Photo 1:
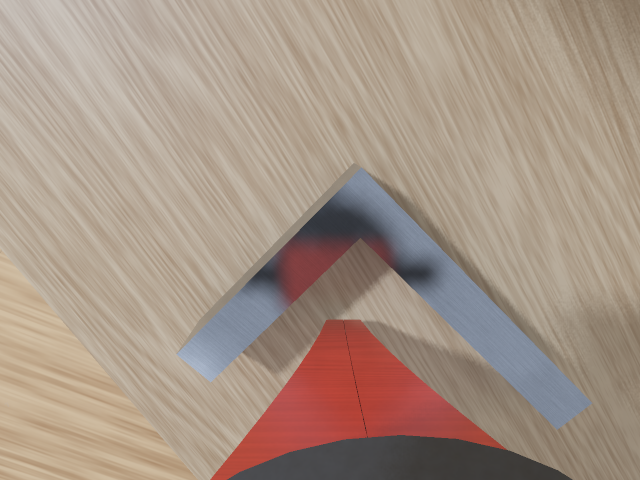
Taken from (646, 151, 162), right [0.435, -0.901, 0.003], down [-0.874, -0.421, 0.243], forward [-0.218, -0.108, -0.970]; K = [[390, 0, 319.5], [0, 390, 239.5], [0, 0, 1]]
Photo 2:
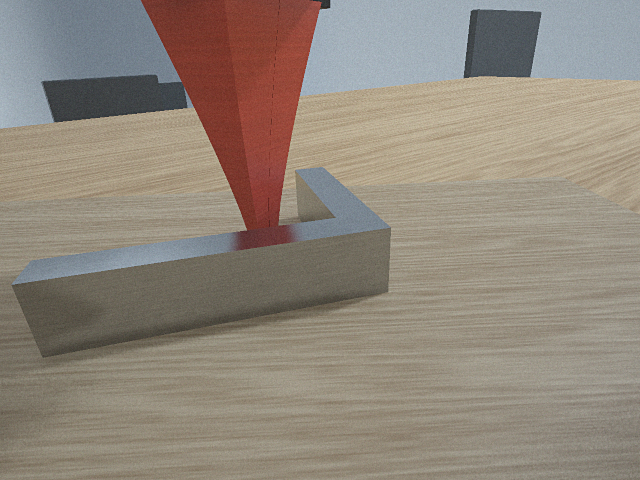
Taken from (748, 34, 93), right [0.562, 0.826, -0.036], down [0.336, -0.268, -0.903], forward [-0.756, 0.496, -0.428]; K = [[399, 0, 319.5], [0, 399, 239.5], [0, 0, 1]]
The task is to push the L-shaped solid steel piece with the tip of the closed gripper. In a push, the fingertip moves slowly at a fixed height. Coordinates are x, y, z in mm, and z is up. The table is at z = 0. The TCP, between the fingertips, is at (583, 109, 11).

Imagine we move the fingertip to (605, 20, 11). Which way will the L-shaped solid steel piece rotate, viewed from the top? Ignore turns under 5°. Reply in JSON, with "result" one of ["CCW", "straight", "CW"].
{"result": "CCW"}

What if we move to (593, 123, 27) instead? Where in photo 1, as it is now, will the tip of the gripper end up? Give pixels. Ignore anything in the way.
(324, 307)
